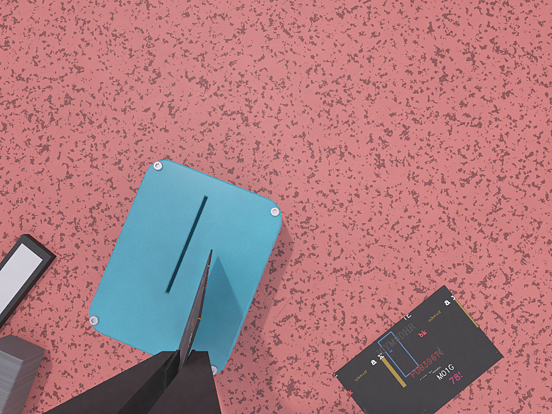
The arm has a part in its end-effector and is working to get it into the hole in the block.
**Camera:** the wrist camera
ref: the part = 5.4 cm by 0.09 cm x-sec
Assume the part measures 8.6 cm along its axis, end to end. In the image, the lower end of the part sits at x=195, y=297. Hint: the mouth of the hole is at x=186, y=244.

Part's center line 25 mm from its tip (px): x=191, y=317
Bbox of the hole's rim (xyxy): [165, 196, 207, 292]
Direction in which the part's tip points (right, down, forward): [-0.08, -0.16, 0.98]
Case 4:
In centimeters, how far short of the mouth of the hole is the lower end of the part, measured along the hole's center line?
Hard to tell when looking along the axis: roughly 0 to 1.6 cm. A side view would help.
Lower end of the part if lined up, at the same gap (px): x=184, y=244
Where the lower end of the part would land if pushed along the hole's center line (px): x=197, y=296
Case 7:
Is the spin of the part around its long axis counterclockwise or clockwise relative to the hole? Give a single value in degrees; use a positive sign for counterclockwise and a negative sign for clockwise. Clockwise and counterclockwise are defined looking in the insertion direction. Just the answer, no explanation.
3
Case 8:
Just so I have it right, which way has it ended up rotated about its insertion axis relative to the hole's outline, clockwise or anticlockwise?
Anticlockwise
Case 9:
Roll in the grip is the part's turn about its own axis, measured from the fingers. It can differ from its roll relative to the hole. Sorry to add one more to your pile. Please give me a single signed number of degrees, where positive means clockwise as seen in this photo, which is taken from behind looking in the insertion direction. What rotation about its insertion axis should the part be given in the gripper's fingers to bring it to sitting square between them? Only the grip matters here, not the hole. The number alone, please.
-19
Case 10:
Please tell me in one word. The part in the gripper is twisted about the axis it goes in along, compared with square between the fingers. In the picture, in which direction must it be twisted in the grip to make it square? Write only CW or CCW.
CCW
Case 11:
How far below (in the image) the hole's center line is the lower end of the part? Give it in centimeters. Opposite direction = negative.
2.7
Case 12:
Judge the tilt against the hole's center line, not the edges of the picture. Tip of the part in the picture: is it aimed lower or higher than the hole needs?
higher
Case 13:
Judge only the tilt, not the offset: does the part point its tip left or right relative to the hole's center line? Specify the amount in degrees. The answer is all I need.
7° left
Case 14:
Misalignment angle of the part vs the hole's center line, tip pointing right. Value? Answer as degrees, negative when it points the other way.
-7
